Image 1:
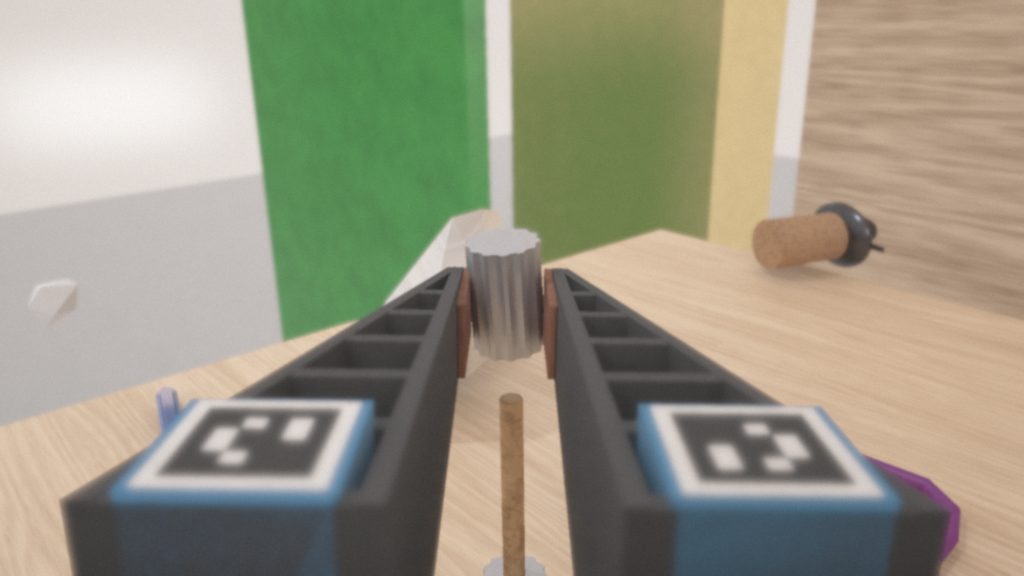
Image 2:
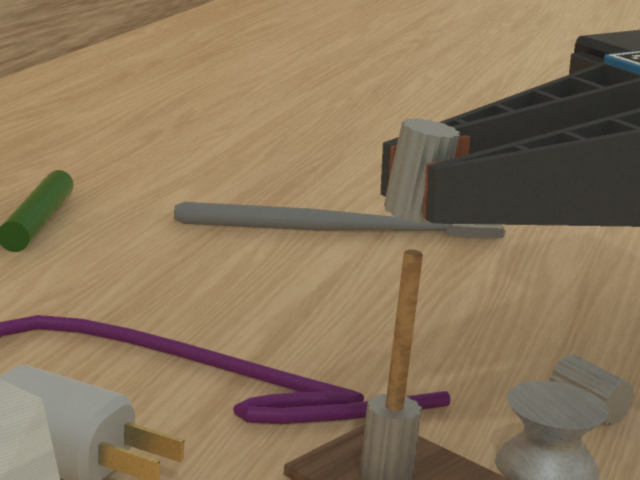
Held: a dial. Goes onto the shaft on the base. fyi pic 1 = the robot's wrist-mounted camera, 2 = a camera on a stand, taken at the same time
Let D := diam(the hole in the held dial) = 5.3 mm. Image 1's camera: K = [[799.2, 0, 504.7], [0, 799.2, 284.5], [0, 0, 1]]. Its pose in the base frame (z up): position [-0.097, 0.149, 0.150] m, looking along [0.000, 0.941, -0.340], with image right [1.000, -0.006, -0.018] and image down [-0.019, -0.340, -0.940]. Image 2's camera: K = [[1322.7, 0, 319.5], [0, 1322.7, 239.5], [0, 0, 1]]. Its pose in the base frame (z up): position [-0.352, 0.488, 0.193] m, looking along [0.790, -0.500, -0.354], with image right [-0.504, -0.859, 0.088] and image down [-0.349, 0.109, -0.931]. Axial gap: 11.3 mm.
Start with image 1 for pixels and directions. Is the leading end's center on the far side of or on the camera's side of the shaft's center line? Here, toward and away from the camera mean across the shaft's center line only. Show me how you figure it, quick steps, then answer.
Image 1: leading end at (509,343), shaft at (511,397)
Image 2: leading end at (411,212), shaft at (413,252)
Let g be the gap along the axis, d the offset away from image 1's camera, and s the offset to the right in image 1
s ≈ -0.1 mm
In image 1 it looks 11.0 mm out along the axis: 0.88 g + 0.47 d = 11.0
In image 2 it looks -1.6 mm across the axis (right is positive): -0.8 d - 0.59 s = -1.6
Solving: g = 11.4 mm, d = 2.1 mm
Answer: far side
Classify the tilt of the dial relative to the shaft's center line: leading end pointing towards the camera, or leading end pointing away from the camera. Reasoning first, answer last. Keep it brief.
If it were straight, the dial would be seen about 66° from end-on
It's seen about 61° from end-on
Its back end leans 66 - 61 = 5° towards the camera, so its leading end points away from the camera
Answer: away
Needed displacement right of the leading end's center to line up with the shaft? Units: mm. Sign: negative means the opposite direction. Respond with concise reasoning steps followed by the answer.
Leading end at (509,343), shaft at (511,397)
Gap along the axis ≈ 11.3 mm
Pushed straight on, it lands at (510,392)
Its miss has a component of 0.4 px left
Scale that way ≈ 4.78 px/mm
Offset = 0.4 / 4.78 = 0.1 mm
Answer: 0.1
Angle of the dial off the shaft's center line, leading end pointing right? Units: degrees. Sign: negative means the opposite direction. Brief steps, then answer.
Leading end at (509,343)
20 mm back along its center line: (503,253)
If it were straight, that would be at (508,250)
The difference has a component of 5.0 px left
At about 5.1 px/mm, that's 5.0 / 5.1 = 1.0 mm
Its back end leans asin(1.0 / 20) = 3° that way, so its leading end points right
Answer: 3
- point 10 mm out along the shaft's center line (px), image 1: (510,353)
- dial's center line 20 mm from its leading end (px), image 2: (428,137)
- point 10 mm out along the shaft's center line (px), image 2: (417,216)
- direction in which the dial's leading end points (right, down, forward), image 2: [-0.19, 0.92, 0.35]
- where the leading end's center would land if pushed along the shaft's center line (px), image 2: (406,253)
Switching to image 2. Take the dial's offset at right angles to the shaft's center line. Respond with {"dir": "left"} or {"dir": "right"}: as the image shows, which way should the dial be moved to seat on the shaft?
{"dir": "right"}
